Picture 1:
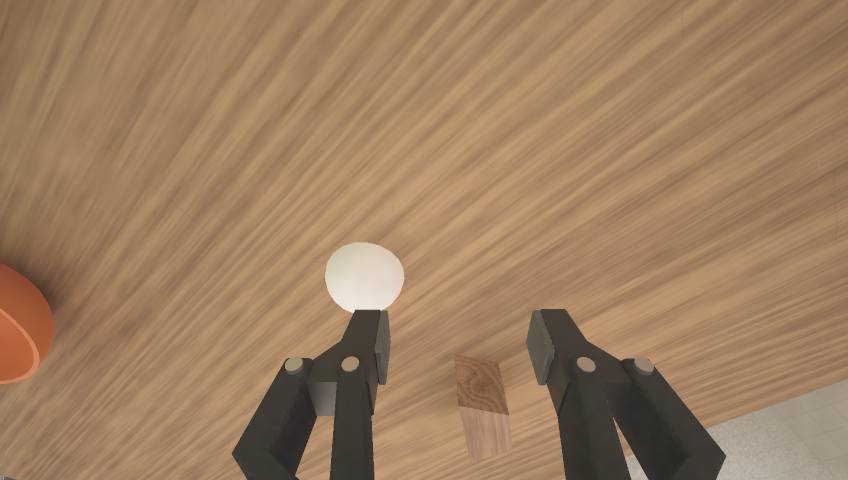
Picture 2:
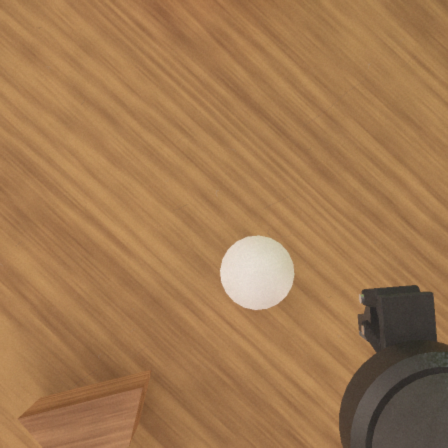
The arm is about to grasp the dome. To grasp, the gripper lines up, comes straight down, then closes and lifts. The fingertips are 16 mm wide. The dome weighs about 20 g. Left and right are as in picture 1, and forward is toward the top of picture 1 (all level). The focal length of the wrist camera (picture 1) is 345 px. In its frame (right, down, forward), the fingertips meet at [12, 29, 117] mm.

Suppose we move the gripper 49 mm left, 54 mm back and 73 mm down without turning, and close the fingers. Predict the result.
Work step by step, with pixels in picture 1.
Open fingertips: [324, 297] and [402, 297]
Their height above the table: 22 mm
Way in: clear.
The fingers overlap it by 4 mm from their tips.
They meet a corner or a slope.
That's too steep for friction to hold.
Answer: It slips out of the fingers as they lift.

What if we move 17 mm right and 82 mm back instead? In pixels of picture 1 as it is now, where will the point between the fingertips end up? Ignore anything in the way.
[486, 451]

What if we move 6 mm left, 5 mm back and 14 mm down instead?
[438, 308]

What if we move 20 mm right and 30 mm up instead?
[544, 411]

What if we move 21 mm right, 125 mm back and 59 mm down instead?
[472, 391]

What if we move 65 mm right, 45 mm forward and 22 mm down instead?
[667, 176]

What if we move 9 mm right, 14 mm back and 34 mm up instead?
[499, 453]

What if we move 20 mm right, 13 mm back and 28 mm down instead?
[499, 300]
